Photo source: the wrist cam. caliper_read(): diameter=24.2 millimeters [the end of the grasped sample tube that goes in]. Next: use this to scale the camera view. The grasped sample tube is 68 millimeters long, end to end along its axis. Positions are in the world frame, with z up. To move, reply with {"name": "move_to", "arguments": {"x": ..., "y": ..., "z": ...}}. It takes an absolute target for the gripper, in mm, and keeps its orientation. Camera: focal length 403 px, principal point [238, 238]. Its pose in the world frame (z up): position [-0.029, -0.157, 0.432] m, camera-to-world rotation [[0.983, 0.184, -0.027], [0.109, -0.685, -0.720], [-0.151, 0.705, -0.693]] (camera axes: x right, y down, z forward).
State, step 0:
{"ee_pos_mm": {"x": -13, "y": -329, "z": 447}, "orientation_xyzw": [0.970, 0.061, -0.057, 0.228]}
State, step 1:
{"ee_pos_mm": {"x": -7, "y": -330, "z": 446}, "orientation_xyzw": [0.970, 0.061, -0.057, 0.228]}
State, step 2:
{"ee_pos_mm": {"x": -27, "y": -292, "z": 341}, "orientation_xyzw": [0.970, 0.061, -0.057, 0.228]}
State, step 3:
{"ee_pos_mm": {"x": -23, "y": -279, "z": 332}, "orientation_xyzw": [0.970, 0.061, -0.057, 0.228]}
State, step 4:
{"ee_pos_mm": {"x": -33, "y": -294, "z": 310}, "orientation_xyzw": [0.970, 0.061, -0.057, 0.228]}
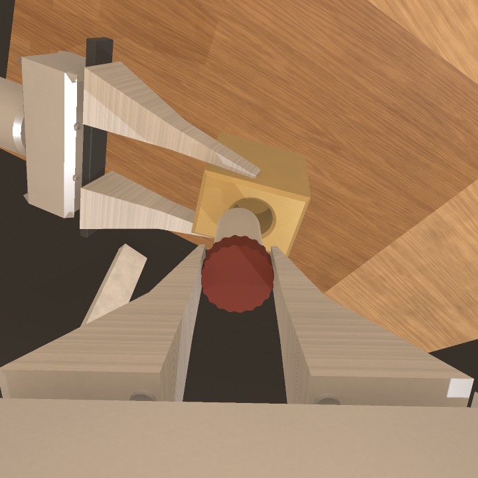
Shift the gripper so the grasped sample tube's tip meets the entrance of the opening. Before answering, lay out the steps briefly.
Now at {"x": -33, "y": -294, "z": 310}
Move by {"x": 6, "y": -1, "z": -10}
x: -33 + 6 = -27
y: -294 - 1 = -295
z: 310 - 10 = 300
Answer: {"name": "move_to", "arguments": {"x": -27, "y": -295, "z": 300}}
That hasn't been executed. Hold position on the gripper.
{"name": "move_to", "arguments": {"x": -33, "y": -294, "z": 310}}
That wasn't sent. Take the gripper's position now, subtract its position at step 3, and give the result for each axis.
{"x": -10, "y": -15, "z": -22}
